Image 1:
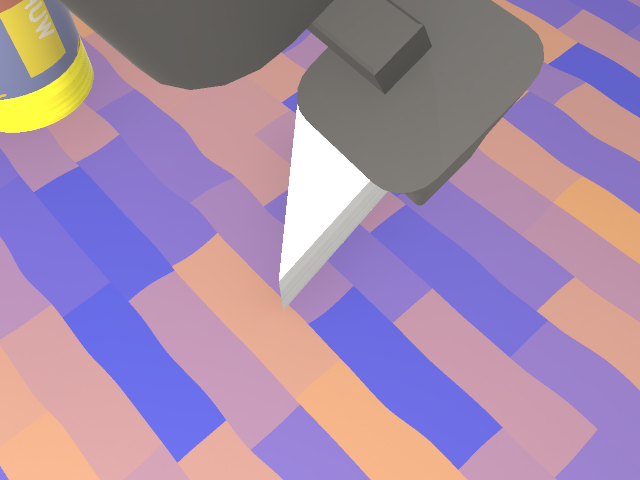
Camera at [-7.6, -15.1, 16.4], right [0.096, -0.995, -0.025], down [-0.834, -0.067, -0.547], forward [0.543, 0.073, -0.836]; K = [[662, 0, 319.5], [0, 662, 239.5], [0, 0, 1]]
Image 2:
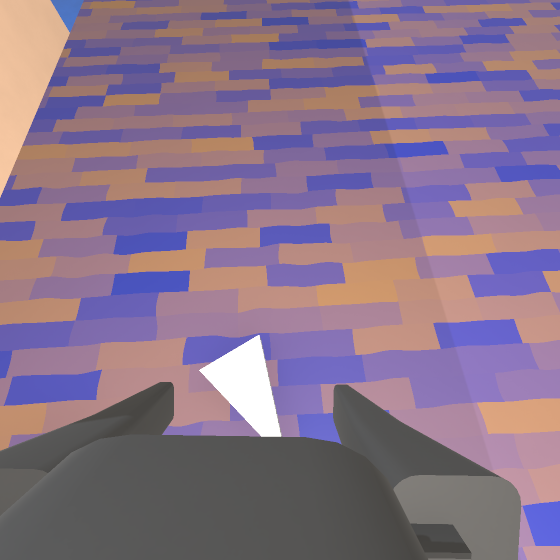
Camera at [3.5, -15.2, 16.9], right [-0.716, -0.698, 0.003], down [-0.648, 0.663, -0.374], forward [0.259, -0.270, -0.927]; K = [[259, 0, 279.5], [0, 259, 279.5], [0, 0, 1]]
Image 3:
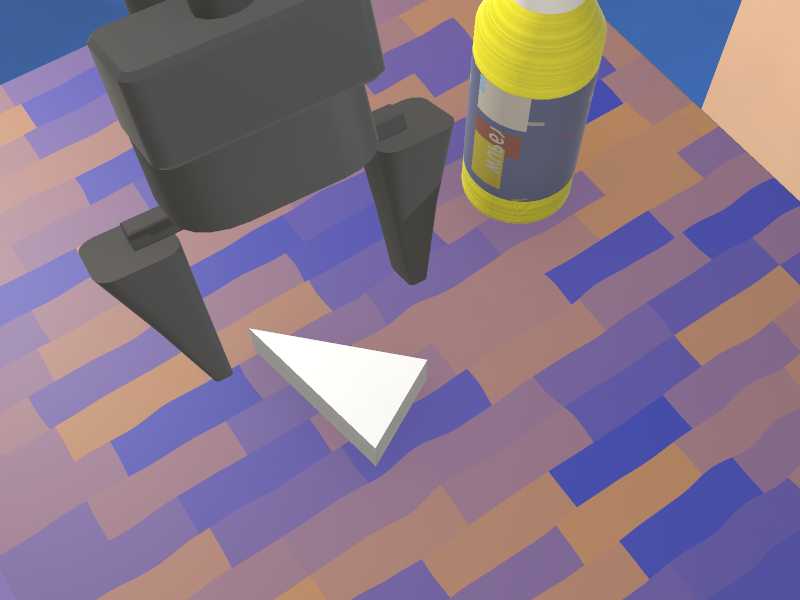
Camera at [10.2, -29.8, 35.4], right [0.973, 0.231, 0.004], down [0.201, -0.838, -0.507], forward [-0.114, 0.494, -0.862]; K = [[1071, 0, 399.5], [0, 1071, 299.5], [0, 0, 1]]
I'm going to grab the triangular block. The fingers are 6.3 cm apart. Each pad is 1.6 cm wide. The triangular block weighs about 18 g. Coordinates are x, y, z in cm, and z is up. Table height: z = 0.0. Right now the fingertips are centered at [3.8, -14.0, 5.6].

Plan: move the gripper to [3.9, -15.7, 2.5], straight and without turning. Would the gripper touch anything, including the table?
No.

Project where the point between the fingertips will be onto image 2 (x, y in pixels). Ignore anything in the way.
[281, 371]

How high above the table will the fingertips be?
2.5 cm

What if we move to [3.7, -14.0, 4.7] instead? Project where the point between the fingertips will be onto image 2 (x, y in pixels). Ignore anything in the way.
[257, 402]

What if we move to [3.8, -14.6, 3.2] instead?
[266, 389]

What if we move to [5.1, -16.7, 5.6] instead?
[276, 330]

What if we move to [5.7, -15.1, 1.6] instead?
[249, 356]

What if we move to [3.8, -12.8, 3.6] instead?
[237, 420]

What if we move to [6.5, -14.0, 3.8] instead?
[218, 355]

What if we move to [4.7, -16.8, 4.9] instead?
[284, 336]
